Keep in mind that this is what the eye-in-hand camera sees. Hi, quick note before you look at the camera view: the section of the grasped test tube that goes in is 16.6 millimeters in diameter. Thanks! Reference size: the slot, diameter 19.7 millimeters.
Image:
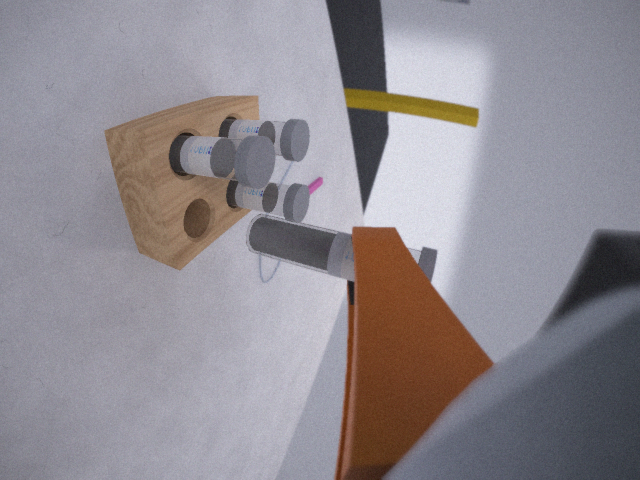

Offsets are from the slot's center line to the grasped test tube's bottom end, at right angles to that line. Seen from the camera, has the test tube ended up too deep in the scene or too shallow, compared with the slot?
Too shallow
